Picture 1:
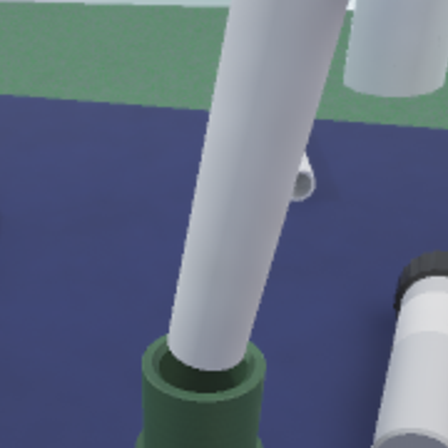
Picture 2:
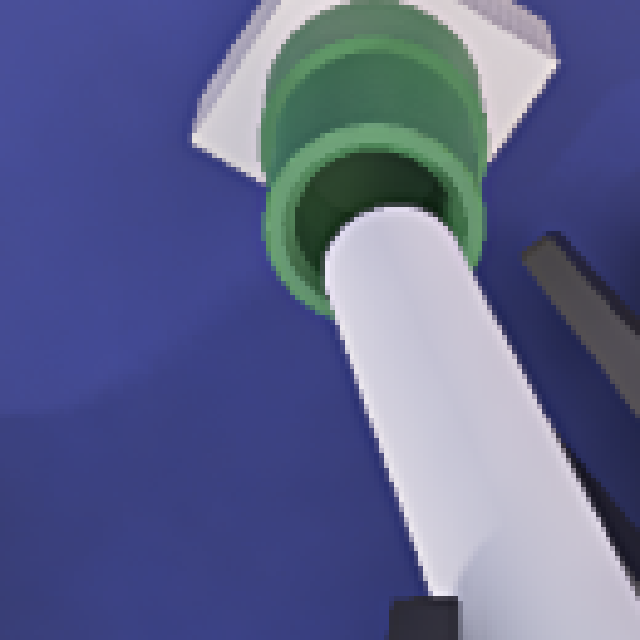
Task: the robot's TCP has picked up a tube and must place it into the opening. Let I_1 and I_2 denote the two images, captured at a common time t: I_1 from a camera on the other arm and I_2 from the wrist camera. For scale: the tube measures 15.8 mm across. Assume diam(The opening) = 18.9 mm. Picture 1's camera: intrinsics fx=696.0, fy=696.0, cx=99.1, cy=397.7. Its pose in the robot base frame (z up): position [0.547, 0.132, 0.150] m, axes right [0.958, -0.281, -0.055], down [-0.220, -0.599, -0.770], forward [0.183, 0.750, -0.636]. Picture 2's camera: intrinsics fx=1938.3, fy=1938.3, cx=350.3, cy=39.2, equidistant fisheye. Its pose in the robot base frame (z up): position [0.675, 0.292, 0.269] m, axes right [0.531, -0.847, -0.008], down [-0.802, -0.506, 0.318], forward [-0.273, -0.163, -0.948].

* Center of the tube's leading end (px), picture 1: (206, 344)
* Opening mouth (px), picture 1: (203, 360)
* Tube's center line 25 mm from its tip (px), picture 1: (231, 238)
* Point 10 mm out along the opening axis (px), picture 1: (205, 321)
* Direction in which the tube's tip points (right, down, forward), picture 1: [-0.07, 0.70, 0.71]
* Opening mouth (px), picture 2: (374, 228)
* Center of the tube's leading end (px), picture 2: (392, 269)
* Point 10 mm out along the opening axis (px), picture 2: (374, 264)
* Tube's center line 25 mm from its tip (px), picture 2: (434, 369)
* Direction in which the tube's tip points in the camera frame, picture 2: [-0.16, -0.31, 0.94]
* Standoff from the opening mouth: 6.5 mm
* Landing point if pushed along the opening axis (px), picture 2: (391, 246)
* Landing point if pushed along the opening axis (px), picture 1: (204, 369)

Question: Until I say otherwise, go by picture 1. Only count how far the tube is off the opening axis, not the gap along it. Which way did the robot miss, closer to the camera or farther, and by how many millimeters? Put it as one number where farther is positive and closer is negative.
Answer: -3.0 mm

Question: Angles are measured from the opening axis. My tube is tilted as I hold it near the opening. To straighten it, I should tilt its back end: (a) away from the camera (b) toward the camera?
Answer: a

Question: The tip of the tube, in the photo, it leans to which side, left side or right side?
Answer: left
